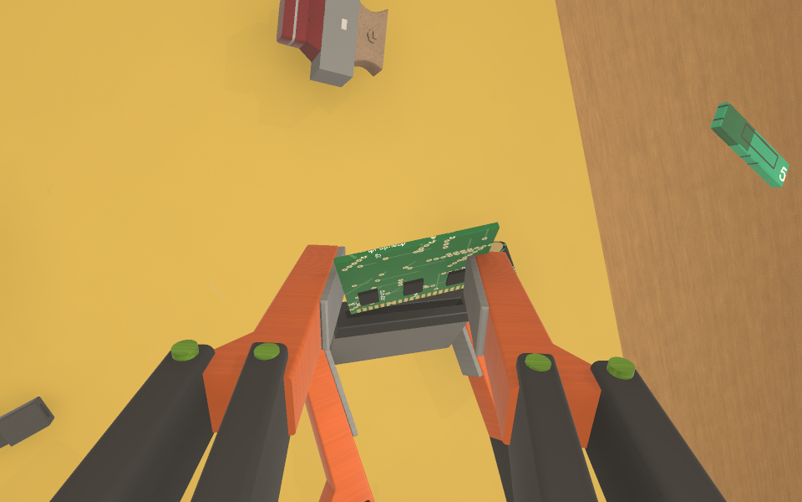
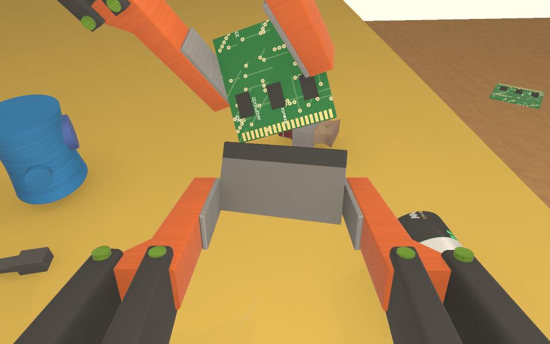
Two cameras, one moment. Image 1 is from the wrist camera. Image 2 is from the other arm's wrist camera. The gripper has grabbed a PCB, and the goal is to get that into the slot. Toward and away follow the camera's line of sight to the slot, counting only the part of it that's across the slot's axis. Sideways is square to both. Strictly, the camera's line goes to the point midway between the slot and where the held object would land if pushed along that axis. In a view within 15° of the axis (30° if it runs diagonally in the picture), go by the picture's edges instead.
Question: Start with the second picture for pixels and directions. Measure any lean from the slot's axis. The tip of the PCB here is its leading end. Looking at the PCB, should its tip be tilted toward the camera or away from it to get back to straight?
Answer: toward
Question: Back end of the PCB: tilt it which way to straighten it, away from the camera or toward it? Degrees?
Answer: Away from the camera, 7.2°
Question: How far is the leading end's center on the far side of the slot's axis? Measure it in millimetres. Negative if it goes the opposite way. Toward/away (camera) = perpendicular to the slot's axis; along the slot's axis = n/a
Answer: -0.4
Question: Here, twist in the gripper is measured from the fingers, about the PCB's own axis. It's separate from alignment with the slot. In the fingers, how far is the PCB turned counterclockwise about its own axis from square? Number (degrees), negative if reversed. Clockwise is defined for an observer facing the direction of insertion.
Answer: 15.9
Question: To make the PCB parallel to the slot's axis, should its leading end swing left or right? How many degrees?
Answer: left, 20.0 degrees
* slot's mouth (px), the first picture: (407, 307)
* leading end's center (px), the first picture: (412, 297)
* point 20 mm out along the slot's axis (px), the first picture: (424, 274)
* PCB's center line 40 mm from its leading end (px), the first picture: (417, 251)
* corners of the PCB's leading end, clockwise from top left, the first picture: (351, 309), (471, 281), (473, 286), (351, 314)
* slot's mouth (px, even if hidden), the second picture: (285, 147)
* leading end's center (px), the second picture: (286, 131)
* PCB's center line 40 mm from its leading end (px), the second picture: (263, 36)
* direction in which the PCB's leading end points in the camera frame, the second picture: [0.25, 0.97, 0.06]
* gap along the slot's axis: 6.8 mm
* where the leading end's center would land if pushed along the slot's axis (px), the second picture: (285, 147)
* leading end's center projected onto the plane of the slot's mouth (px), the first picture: (407, 308)
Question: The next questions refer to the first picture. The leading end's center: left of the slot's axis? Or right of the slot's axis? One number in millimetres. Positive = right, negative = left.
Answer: 0.3
